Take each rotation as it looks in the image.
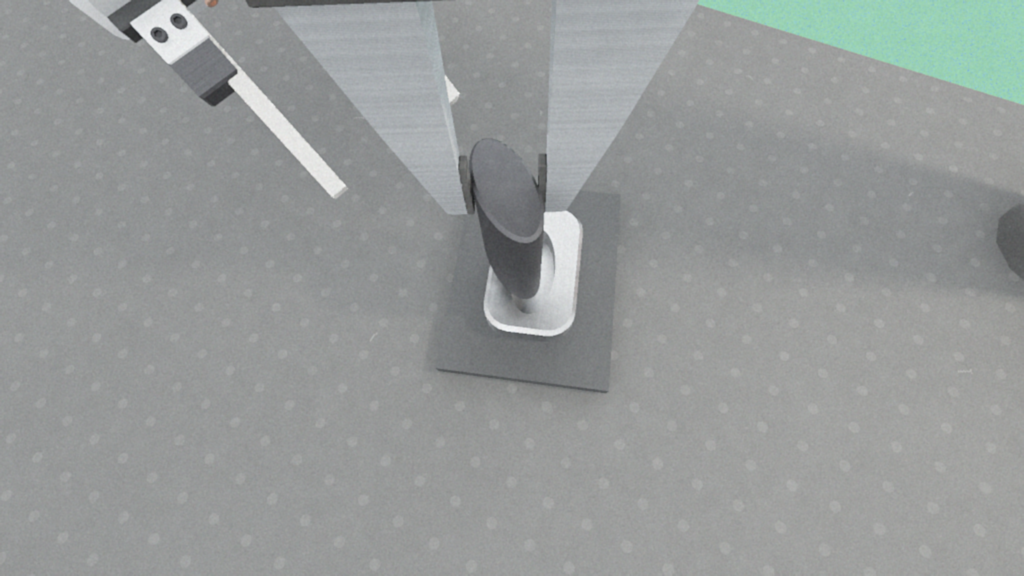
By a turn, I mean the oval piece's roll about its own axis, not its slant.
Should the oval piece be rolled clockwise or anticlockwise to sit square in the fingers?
Clockwise
